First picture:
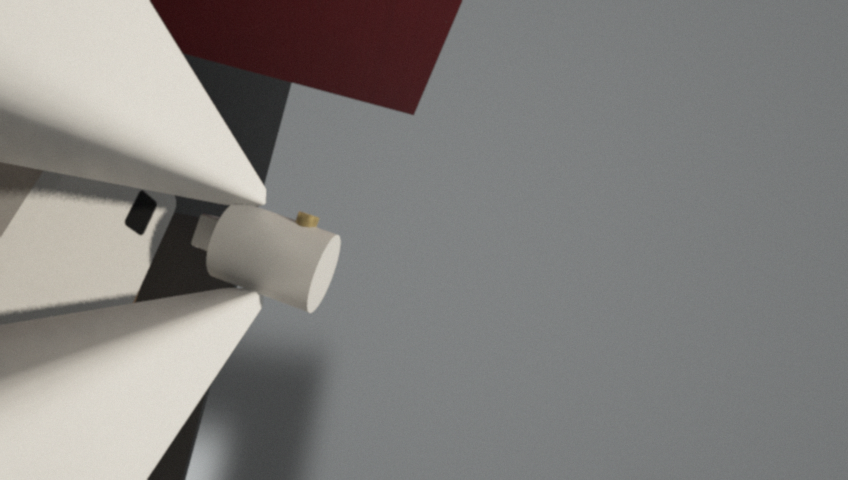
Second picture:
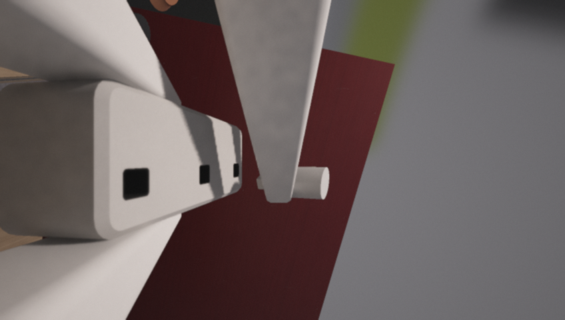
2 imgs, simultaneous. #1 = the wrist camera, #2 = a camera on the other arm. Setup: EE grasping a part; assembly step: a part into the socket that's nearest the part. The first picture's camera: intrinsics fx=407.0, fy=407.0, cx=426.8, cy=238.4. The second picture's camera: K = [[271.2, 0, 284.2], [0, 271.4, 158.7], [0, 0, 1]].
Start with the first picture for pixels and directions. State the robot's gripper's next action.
Tilt the part's rear end 11° toward the top of the picture and 5° away from the viewer, pivoting on its tip. Turn it 24° clockwise, as seen from its rear end. Shift the part 2.0 mm toward the top of the picture and 4.2 mm toward the viewer. Then guide it straight in.

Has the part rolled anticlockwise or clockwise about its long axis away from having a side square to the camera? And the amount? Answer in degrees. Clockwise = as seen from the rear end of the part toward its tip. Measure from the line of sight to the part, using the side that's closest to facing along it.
Anticlockwise, 9°

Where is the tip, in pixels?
(203, 229)

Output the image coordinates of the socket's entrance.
(141, 213)

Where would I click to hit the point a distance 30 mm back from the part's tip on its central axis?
(323, 273)

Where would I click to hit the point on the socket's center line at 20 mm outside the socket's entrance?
(230, 224)

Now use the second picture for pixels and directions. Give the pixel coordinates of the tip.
(260, 180)

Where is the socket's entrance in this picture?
(236, 170)

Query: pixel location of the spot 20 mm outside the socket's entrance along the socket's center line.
(278, 170)

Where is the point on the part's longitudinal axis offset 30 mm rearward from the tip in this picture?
(324, 182)

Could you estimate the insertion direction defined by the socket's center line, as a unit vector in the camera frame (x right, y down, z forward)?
[-0.99, 0.00, 0.14]

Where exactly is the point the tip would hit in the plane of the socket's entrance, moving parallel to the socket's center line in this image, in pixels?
(236, 180)

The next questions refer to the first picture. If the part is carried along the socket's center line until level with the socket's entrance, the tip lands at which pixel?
(153, 223)

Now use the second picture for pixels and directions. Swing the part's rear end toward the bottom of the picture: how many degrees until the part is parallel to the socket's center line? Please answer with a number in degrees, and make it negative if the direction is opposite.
-1

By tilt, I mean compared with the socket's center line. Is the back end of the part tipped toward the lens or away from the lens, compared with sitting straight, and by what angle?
Toward the lens, 12°

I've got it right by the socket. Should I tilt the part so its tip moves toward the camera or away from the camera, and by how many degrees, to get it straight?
Tip toward the camera, 12°
